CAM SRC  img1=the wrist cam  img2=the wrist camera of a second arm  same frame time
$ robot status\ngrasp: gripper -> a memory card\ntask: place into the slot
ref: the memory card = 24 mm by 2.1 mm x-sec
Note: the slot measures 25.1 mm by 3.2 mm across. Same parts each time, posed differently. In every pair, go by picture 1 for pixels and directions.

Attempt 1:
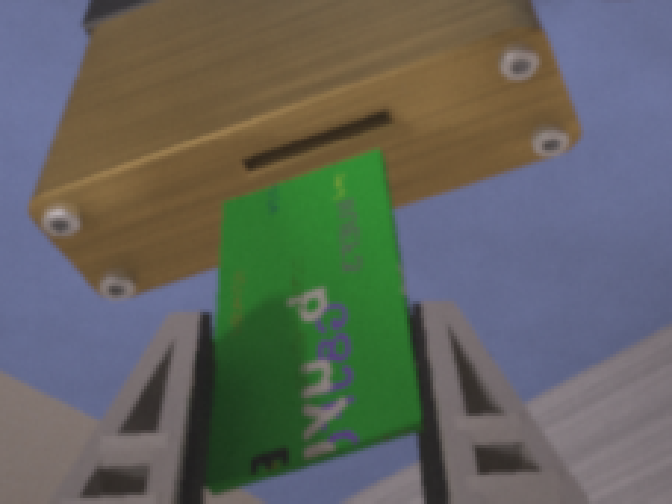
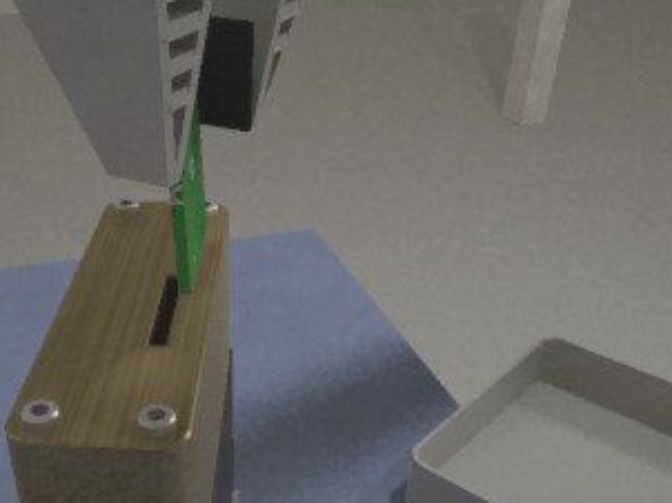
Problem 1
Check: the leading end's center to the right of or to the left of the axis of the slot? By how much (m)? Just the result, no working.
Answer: 0.0020 m left

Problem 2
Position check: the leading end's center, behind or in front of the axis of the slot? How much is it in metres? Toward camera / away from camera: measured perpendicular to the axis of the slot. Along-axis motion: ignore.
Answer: 0.0052 m in front

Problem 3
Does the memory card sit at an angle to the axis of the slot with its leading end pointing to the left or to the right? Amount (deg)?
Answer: 2 degrees left

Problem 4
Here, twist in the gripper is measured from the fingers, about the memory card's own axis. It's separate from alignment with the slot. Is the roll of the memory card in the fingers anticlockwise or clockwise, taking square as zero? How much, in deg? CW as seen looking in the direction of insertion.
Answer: 22 degrees anticlockwise
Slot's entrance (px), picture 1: (316, 144)

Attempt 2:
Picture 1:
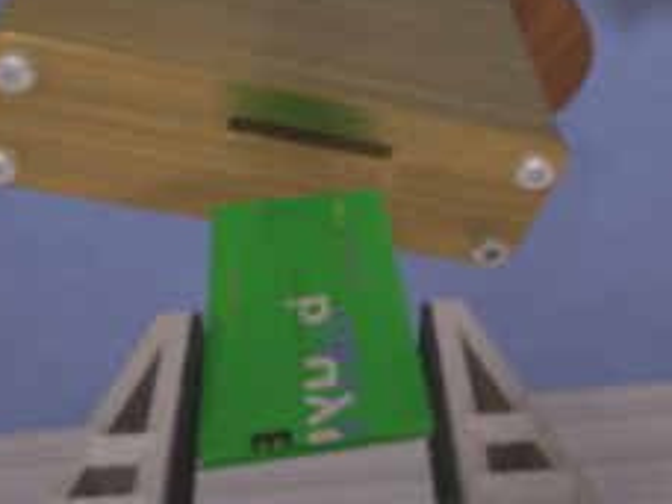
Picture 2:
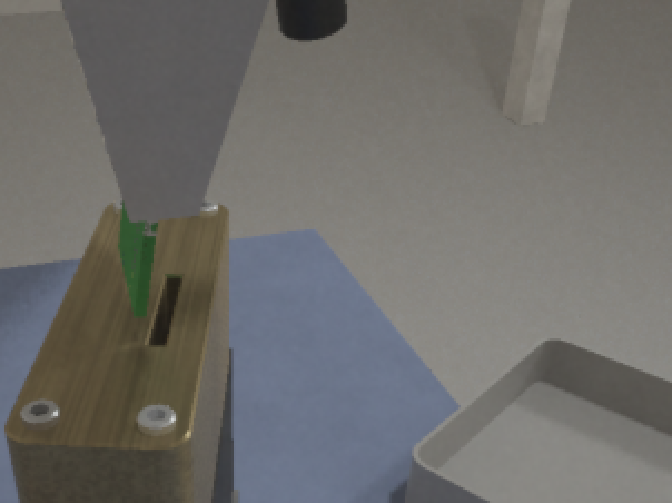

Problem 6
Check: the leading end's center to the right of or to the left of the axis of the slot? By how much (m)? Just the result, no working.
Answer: 0.0020 m left

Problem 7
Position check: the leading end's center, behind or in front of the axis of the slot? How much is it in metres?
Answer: 0.0059 m behind

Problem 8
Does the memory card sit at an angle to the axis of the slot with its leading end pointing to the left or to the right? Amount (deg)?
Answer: 4 degrees left

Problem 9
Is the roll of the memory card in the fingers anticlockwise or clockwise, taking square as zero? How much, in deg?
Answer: 0 degrees
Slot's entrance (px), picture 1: (311, 141)

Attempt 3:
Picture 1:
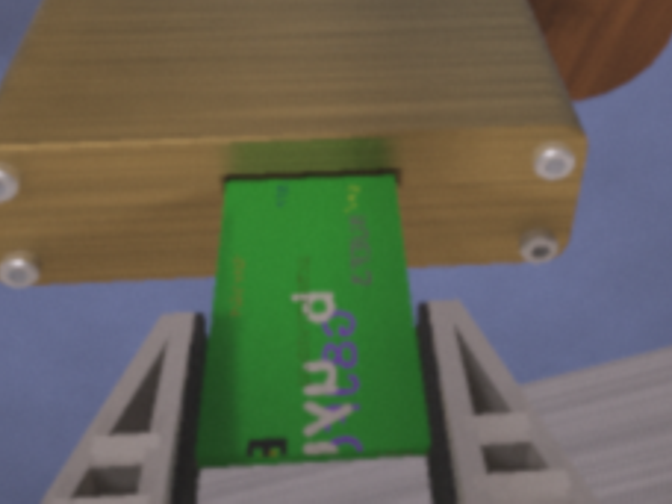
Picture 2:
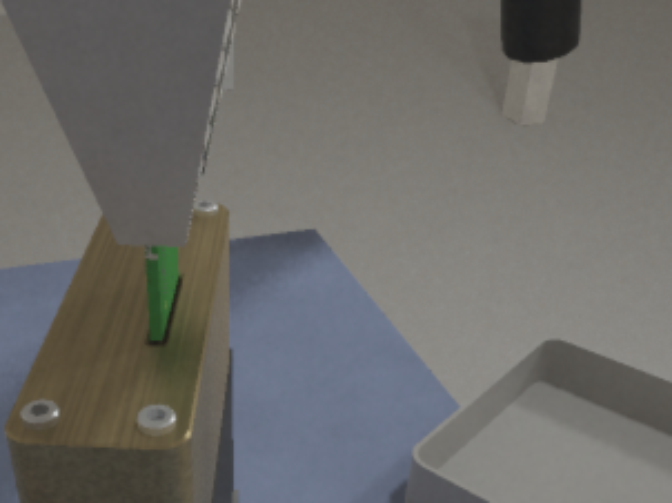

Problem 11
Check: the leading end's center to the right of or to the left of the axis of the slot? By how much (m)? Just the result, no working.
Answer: 0.0001 m left

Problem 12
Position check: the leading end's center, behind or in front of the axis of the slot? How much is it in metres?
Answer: 0.0000 m

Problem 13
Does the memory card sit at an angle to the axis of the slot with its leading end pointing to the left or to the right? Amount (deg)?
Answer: 0 degrees

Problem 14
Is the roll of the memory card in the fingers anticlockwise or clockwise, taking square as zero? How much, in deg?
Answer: 0 degrees
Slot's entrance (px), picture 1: (311, 181)

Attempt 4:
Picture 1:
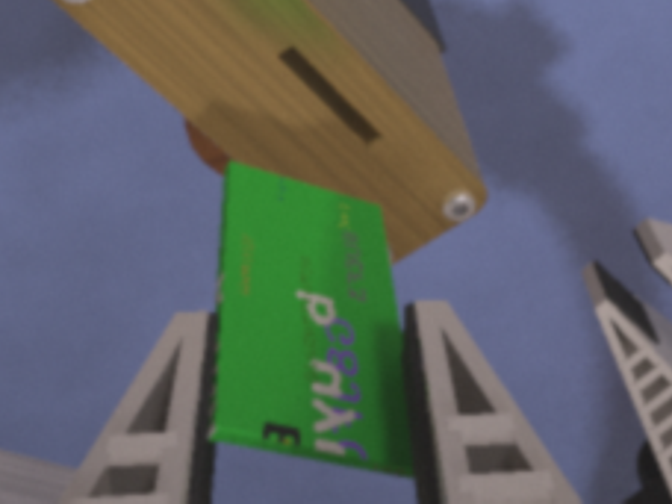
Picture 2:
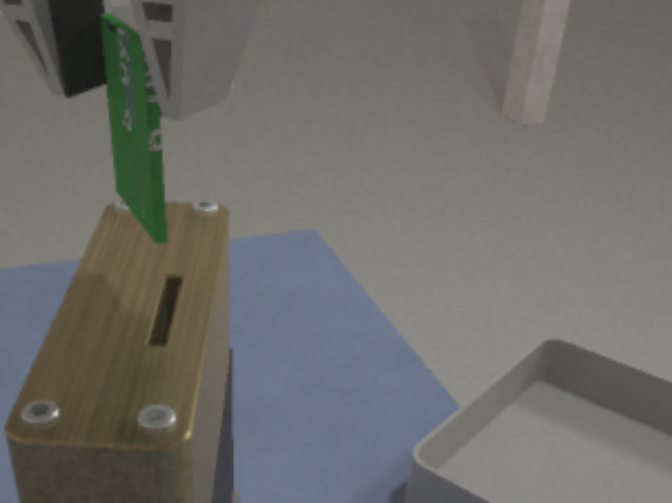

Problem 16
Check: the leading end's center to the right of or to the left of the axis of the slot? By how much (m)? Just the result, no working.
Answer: 0.0054 m left

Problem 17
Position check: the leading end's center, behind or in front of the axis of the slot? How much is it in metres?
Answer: 0.0006 m in front

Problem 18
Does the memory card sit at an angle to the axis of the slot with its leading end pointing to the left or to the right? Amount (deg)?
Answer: 1 degree right

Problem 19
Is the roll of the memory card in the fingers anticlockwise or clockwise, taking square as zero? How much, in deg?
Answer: 27 degrees clockwise
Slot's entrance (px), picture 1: (330, 99)

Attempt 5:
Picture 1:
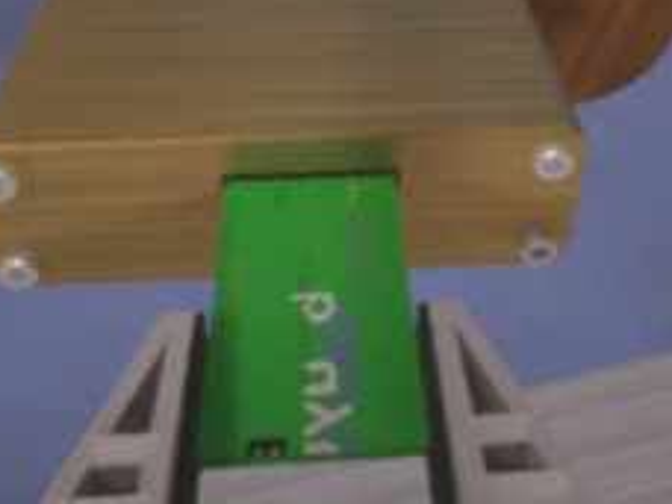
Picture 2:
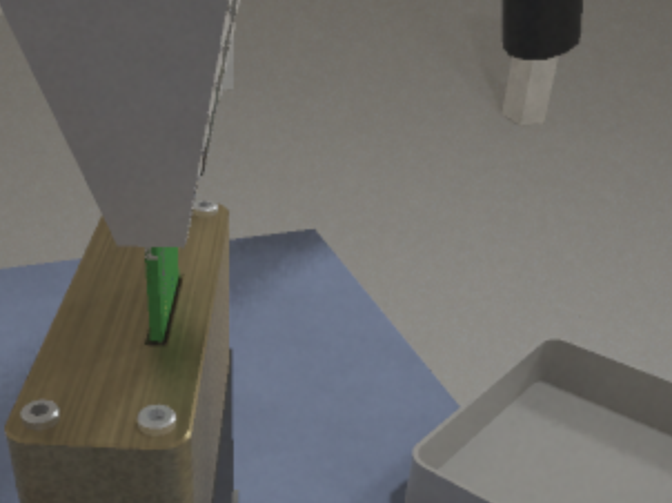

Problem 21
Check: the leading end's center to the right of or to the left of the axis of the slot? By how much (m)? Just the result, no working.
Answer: 0.0000 m

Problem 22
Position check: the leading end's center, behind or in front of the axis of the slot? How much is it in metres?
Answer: 0.0000 m

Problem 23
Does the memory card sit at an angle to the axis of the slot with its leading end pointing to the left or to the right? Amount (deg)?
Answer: 0 degrees

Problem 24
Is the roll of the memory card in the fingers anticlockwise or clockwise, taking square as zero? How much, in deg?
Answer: 0 degrees
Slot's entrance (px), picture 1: (310, 181)

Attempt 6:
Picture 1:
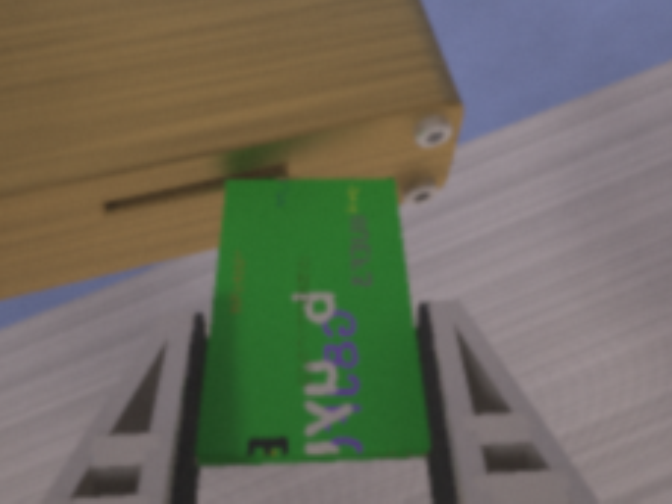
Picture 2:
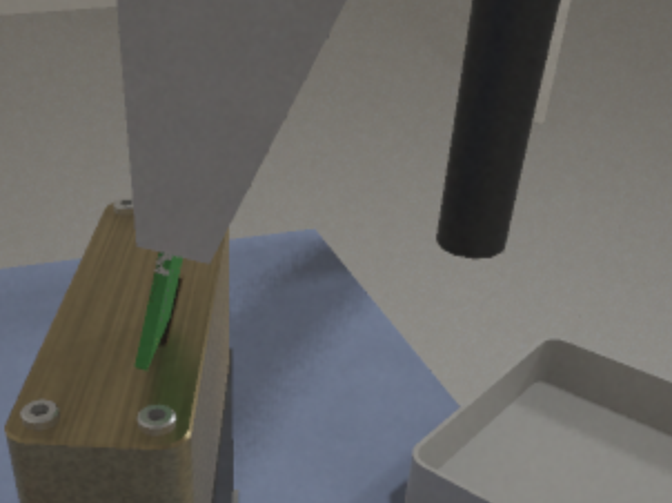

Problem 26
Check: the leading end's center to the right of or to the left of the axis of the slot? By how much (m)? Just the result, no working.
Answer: 0.0158 m right

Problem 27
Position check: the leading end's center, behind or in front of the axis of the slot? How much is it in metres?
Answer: 0.0005 m behind

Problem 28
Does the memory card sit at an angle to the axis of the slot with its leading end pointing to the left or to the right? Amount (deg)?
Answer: 11 degrees right

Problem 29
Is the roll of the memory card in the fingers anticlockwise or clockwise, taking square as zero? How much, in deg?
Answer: 2 degrees clockwise
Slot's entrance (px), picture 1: (197, 189)
